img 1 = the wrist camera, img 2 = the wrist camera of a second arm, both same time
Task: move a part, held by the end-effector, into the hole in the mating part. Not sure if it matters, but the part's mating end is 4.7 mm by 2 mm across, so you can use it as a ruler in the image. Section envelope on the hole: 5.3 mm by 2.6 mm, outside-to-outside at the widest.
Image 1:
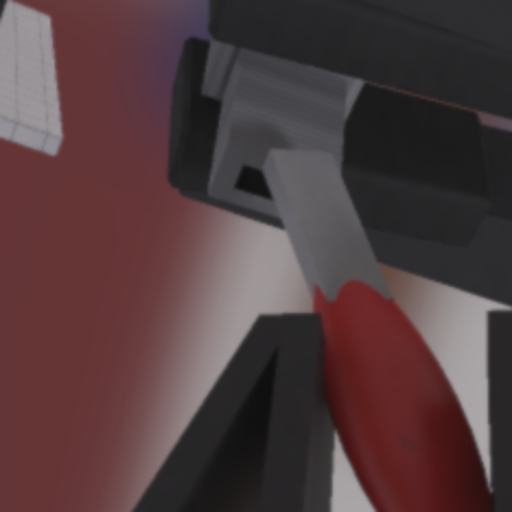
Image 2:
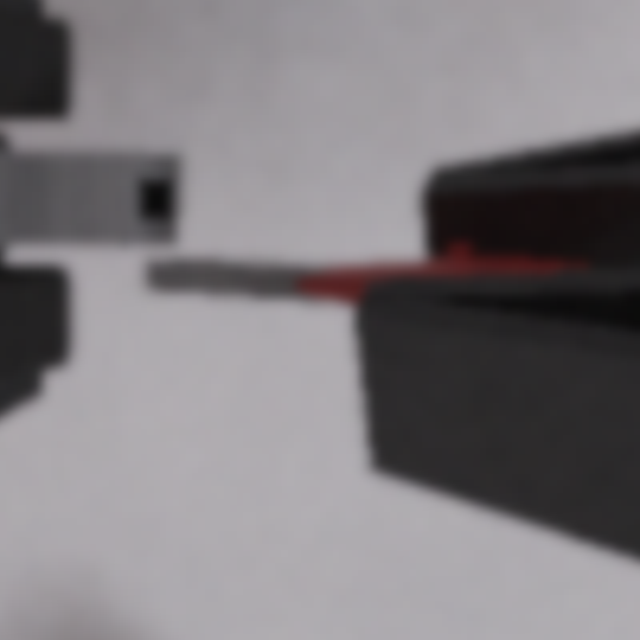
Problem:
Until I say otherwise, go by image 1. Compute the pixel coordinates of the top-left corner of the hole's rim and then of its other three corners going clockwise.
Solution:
(243, 164), (314, 187), (303, 210), (233, 188)
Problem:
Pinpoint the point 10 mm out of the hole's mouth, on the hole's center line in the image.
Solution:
(262, 286)
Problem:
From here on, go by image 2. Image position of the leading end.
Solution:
(169, 273)
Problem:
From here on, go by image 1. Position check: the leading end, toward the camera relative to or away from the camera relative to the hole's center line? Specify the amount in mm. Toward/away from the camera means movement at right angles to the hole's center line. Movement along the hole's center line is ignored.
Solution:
toward, 4 mm
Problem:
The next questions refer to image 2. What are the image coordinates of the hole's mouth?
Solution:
(155, 199)
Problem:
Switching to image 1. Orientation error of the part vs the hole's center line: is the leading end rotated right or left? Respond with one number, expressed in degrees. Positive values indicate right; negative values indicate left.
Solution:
-21
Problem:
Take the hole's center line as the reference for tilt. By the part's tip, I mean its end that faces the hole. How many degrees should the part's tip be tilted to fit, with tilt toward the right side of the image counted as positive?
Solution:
21°
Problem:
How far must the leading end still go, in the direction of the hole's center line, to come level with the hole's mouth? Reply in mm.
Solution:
1 mm
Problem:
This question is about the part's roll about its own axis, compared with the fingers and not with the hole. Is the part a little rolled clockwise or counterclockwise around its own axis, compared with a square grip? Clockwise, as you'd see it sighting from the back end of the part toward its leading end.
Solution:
clockwise
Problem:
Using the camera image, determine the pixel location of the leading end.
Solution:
(296, 159)
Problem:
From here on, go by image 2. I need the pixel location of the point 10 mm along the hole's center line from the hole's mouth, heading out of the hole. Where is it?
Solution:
(314, 202)
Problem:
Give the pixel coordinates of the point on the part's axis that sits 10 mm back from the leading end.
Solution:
(299, 281)
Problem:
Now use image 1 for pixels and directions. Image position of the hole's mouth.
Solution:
(273, 187)
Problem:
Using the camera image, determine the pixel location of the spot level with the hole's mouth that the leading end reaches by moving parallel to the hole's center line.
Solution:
(297, 148)
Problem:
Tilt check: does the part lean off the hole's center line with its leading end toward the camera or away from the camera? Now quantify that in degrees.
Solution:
toward, 4 deg
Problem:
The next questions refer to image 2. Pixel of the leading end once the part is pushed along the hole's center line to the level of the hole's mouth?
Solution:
(151, 273)
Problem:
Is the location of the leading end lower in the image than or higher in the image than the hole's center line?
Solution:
lower
